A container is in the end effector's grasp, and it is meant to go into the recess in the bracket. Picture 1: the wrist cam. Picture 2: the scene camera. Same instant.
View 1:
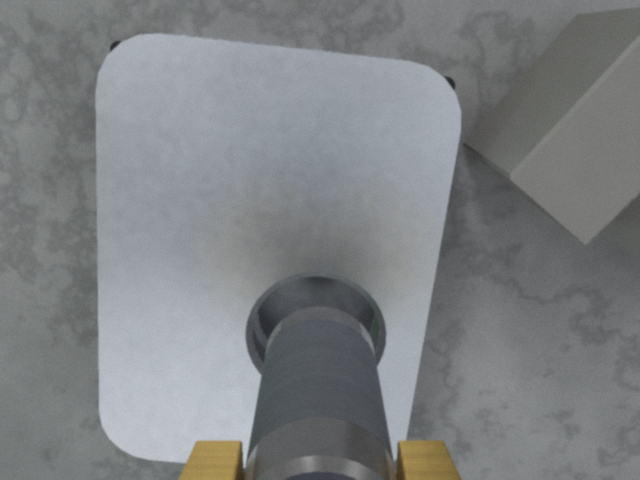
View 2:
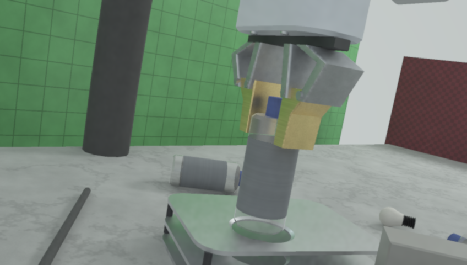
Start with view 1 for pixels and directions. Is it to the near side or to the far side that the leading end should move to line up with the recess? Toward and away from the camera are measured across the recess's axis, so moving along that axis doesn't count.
near side

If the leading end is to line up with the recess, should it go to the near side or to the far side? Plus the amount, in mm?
3.8 mm to the near side

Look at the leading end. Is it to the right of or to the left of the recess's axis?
right

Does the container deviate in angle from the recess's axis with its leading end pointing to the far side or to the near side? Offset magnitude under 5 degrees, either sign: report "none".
none

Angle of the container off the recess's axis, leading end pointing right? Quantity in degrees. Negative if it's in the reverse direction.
0

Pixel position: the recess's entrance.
(315, 337)

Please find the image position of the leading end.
(319, 352)

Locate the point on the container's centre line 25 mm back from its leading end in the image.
(319, 399)

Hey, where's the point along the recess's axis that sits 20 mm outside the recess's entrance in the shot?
(315, 371)

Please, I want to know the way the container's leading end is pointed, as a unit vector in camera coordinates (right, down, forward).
[0.00, -0.31, 0.95]

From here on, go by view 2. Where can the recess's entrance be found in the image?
(261, 228)

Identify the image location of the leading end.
(258, 225)

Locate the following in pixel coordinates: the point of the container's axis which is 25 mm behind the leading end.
(265, 188)

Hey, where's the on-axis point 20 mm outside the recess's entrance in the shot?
(267, 199)

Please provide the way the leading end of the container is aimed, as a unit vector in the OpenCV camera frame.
[-0.17, 0.98, 0.14]

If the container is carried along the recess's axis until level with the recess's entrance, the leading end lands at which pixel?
(257, 229)

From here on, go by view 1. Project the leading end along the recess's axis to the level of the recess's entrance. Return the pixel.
(319, 348)
